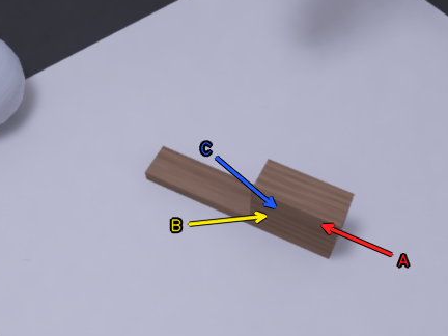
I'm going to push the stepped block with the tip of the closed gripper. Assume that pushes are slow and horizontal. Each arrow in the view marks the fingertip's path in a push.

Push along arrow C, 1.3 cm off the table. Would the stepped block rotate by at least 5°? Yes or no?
No
